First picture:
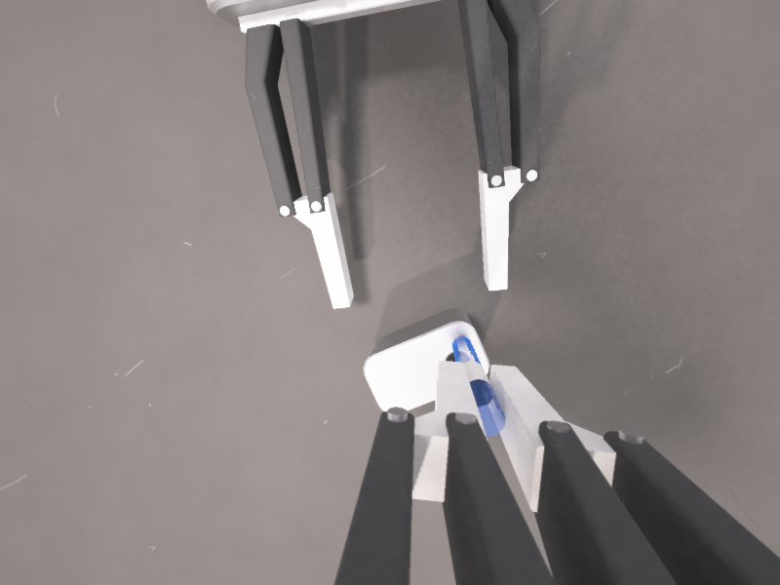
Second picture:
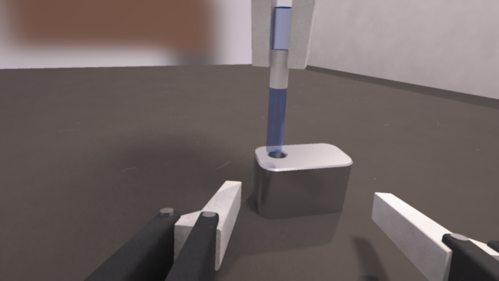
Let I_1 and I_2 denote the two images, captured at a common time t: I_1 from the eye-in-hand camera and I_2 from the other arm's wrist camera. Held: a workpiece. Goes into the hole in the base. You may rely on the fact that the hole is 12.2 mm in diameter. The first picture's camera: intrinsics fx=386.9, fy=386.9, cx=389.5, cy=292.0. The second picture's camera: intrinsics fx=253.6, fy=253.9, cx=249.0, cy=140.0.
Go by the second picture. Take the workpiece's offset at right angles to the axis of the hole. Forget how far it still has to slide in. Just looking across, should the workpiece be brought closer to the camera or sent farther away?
farther away
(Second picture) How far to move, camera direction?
11.6 mm away from the camera.
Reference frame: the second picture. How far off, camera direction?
11.6 mm too close to the camera.
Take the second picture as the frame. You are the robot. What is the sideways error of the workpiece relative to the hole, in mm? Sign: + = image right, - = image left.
-2.2 mm
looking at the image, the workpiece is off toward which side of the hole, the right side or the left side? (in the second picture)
the left side
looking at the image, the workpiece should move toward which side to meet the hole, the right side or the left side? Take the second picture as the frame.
the right side
